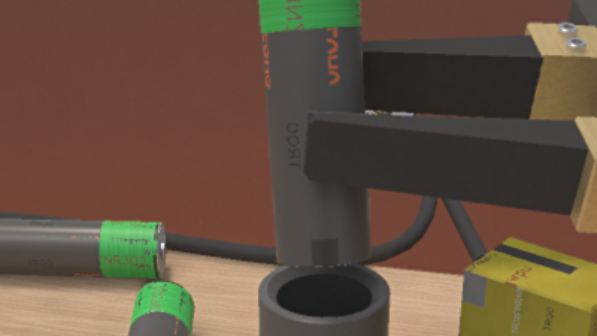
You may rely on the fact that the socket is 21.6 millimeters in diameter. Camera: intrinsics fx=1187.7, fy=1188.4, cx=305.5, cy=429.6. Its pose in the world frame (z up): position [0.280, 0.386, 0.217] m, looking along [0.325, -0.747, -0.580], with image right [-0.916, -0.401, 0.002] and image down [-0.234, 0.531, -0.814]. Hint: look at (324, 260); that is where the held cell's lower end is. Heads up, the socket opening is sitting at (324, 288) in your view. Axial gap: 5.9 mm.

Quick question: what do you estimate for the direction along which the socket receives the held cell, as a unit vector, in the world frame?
[0.00, 0.00, -1.00]
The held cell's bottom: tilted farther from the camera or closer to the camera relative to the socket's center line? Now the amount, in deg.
closer, 19 degrees
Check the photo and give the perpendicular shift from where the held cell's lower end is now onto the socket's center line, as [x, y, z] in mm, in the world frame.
[-0.9, 1.9, 0.0]
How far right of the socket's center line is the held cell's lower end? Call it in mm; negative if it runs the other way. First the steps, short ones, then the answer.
Bottom at (324, 260), socket at (324, 288)
Gap along the axis ≈ 5.9 mm
Pushed straight in, it lands at (323, 284)
Its miss has a component of 0.5 px left
Scale that way ≈ 4.48 px/mm
Offset = 0.5 / 4.48 = 0.1 mm
Final answer: -0.1
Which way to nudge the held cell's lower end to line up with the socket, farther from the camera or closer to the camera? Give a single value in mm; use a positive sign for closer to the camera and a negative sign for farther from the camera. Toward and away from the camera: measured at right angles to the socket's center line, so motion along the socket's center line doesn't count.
2.1
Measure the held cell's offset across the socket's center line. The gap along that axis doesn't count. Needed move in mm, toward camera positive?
2.1 mm
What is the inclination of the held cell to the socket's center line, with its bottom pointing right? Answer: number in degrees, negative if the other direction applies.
4
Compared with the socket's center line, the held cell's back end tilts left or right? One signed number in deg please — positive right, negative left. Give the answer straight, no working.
-4
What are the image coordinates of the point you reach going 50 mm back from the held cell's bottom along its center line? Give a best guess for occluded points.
(310, 21)
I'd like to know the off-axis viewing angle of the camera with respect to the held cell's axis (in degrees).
82 degrees
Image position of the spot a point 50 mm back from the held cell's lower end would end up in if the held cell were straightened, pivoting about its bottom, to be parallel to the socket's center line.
(327, 32)
